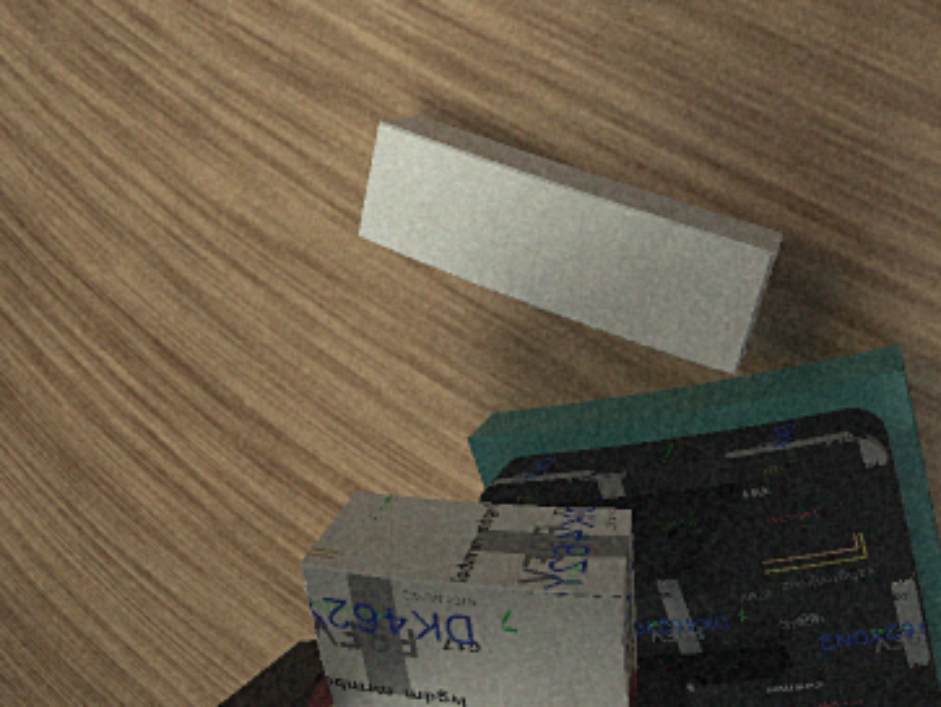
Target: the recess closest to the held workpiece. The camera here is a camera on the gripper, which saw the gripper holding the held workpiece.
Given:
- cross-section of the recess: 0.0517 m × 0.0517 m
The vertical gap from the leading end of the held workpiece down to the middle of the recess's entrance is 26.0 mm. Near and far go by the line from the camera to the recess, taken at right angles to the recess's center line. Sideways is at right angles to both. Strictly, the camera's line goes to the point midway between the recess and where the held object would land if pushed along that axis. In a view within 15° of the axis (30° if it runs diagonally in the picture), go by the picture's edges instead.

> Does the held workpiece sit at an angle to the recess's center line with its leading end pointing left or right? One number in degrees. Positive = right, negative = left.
-10
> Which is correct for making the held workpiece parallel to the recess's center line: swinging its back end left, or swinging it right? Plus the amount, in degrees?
10° left
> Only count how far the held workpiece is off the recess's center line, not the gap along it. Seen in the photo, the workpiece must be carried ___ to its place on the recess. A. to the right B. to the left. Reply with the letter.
A
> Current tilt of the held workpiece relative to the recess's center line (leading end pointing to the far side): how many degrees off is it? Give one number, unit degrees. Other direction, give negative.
8
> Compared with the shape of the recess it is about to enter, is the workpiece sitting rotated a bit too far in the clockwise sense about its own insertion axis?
Yes
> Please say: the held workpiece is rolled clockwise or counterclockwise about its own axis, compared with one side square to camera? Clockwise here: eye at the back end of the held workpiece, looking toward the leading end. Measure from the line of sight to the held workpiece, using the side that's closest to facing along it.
Counterclockwise
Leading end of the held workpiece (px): [501, 614]
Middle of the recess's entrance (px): [648, 598]
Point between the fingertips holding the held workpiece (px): [486, 672]
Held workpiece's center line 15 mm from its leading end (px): [486, 661]
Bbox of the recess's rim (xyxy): [500, 482, 796, 687]
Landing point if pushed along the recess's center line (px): [548, 545]
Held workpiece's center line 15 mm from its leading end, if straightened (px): [468, 661]
